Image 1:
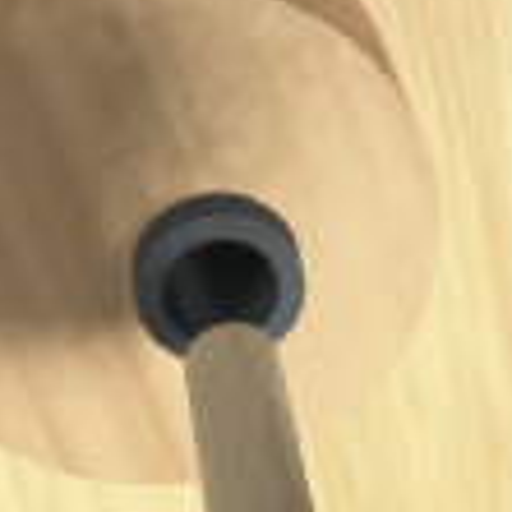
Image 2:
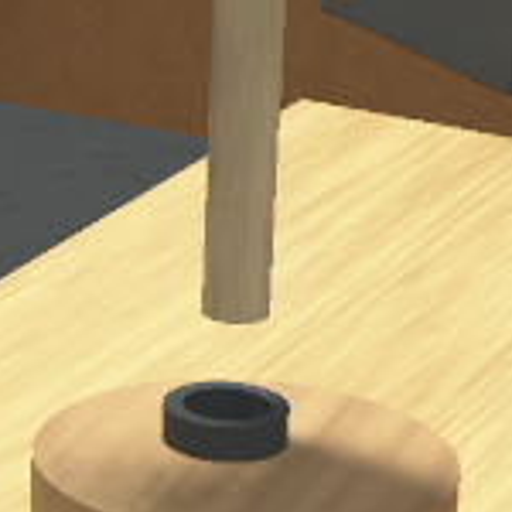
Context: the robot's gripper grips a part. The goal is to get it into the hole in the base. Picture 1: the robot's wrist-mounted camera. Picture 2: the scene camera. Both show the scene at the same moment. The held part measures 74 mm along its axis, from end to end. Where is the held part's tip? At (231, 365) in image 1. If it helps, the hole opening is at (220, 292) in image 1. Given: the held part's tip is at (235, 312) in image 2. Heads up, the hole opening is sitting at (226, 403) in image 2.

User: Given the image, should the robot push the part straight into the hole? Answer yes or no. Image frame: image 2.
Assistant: Yes. It's lined up and straight, so push it straight in.
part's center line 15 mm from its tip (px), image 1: (249, 455)
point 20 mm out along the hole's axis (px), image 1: (240, 402)
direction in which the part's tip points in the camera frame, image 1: [0.03, -0.51, 0.86]
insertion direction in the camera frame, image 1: [0.04, -0.51, 0.86]
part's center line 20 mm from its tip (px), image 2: (242, 161)
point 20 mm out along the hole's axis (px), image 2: (234, 257)
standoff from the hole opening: 12.3 mm
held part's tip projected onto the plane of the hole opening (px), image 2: (230, 402)
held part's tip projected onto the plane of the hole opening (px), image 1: (220, 299)
